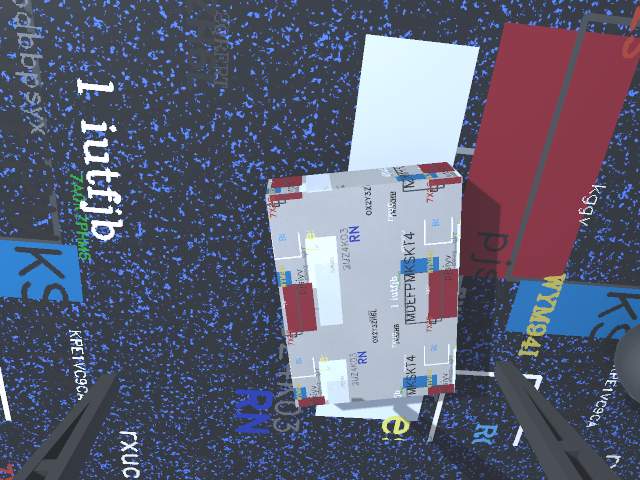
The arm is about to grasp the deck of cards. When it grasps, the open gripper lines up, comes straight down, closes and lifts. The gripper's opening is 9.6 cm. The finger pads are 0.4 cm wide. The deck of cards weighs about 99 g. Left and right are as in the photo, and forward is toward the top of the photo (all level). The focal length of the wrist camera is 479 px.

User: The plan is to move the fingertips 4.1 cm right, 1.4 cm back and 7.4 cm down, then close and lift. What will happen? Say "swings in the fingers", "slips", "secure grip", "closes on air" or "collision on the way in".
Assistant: collision on the way in

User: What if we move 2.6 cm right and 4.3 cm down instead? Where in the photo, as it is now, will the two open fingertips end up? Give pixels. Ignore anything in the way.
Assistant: [241, 290] and [523, 283]

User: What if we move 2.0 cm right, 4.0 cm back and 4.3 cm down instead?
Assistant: [231, 384] and [488, 376]

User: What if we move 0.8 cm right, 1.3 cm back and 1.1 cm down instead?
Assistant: [169, 388] and [503, 377]

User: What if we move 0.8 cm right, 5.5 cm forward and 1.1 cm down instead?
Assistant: [129, 156] and [547, 148]

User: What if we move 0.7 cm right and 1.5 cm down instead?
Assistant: [161, 343] and [499, 333]

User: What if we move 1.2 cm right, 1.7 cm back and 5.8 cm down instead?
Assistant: [211, 311] and [463, 304]

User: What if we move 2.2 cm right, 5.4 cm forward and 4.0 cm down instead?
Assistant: [214, 133] and [548, 127]
